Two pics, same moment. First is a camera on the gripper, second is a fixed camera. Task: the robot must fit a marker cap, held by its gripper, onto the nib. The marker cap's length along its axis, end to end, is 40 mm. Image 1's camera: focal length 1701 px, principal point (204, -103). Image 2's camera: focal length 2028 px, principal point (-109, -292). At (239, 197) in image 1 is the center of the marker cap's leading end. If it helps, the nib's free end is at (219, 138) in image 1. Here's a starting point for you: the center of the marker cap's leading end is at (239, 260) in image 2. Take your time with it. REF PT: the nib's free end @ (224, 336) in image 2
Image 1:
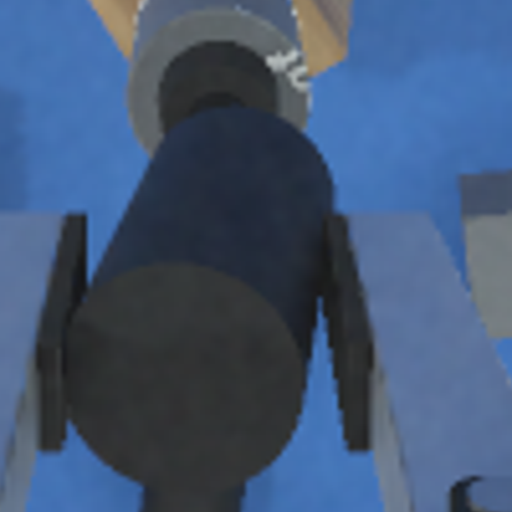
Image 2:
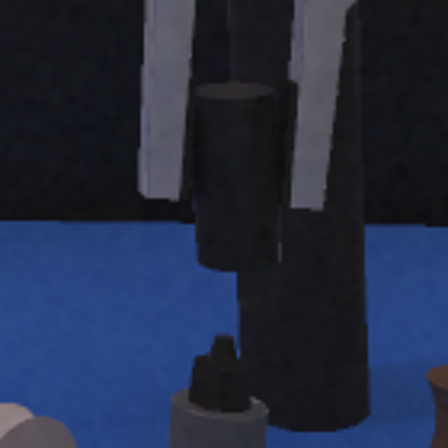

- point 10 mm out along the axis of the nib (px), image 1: (220, 167)
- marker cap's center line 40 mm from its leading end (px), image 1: (180, 379)
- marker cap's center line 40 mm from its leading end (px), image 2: (230, 91)
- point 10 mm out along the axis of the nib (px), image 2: (228, 293)
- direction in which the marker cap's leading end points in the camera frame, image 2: [0.05, 1.00, 0.01]
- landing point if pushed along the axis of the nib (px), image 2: (233, 337)
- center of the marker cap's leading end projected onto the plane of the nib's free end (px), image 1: (235, 143)
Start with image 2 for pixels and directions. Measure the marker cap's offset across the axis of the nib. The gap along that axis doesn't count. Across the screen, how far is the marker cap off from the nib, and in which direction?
1.9 mm to the right
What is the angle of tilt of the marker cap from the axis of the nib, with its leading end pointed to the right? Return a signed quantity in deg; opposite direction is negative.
7
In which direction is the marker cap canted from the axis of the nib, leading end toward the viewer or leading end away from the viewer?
away
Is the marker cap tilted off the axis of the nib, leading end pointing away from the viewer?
yes
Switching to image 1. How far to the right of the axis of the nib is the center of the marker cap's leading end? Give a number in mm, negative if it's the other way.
1.8
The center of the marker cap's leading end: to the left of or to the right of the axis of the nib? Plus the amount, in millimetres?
right, 1.8 mm
